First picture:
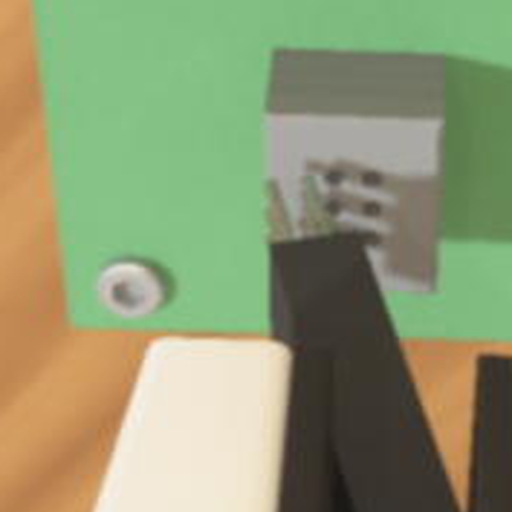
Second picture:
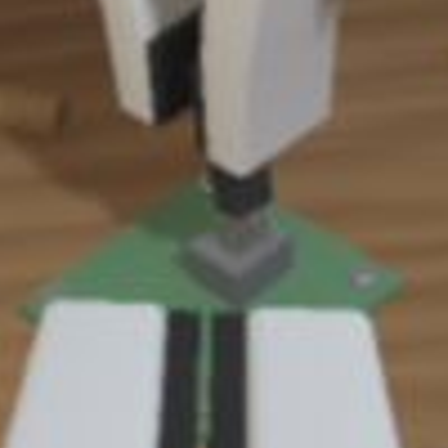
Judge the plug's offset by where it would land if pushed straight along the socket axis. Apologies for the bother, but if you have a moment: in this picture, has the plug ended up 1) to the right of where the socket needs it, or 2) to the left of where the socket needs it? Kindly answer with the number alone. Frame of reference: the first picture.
2

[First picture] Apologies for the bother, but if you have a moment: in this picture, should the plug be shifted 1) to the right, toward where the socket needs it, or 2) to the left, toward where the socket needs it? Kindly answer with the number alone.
1

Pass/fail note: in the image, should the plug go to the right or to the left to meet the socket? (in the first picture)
To the right

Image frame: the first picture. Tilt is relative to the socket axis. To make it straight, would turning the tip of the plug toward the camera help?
No

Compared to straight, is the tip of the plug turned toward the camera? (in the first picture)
Yes

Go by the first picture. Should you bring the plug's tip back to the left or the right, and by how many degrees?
The right, 17°

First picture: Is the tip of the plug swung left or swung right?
It's swung left.

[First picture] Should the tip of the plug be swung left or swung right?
It should be swung right.

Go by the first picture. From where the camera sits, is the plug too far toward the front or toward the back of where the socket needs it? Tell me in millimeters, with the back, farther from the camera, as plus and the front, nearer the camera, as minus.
-1.3 mm

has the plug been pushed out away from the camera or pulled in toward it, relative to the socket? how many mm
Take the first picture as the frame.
pulled in toward the camera, 1.3 mm

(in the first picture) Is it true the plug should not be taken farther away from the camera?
No
